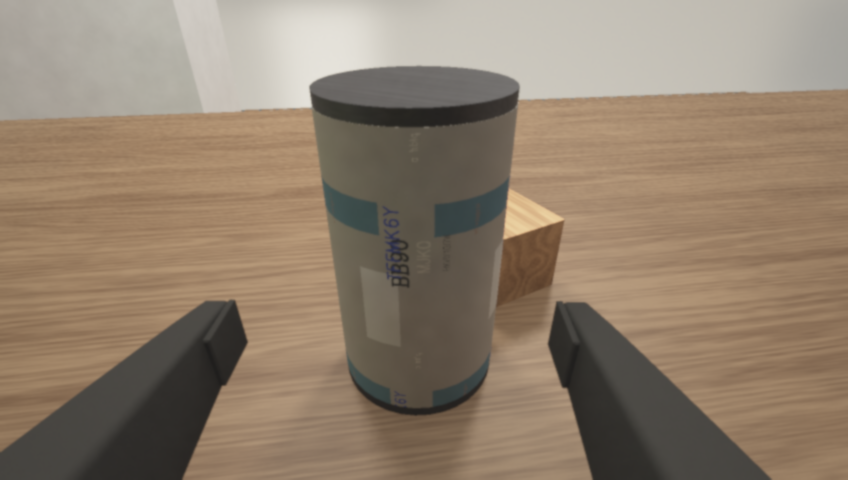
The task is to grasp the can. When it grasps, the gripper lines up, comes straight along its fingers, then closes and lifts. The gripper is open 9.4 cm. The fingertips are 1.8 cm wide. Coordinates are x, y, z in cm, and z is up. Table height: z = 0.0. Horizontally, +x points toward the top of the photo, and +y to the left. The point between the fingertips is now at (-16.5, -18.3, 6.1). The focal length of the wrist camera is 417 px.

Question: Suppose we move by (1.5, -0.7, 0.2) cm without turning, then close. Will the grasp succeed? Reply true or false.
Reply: false

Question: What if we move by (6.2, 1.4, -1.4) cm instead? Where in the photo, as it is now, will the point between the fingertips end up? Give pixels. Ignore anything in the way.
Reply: (373, 250)

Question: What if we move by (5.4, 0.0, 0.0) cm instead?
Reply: (403, 231)
